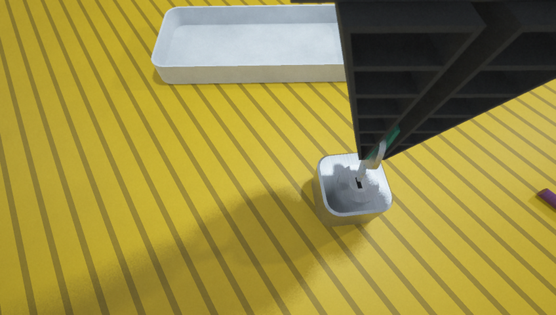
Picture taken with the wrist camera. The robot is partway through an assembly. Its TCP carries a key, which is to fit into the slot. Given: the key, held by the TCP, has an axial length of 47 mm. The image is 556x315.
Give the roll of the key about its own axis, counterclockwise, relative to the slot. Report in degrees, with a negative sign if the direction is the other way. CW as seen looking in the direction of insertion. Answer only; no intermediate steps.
-7
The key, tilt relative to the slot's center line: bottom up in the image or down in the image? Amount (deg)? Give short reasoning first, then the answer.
Bottom at (359, 180)
10 mm back along its center line: (362, 170)
If it were straight, that would be at (363, 174)
The difference has a component of 4.8 px up in the image
At about 1.41 px/mm, that's 4.8 / 1.41 = 3.4 mm
Its back end leans asin(3.4 / 10) = 20° that way, so its bottom points down in the image
Answer: down, 20 degrees
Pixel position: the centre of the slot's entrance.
(358, 182)
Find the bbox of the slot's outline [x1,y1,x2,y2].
[355, 177, 362, 188]
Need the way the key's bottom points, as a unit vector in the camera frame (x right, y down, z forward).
[0.00, 0.73, 0.68]
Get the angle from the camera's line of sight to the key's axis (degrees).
45 degrees
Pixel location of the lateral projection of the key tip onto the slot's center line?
(360, 180)
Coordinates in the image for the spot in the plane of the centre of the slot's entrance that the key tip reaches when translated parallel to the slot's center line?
(357, 182)
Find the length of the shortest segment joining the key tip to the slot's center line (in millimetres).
1.1 mm
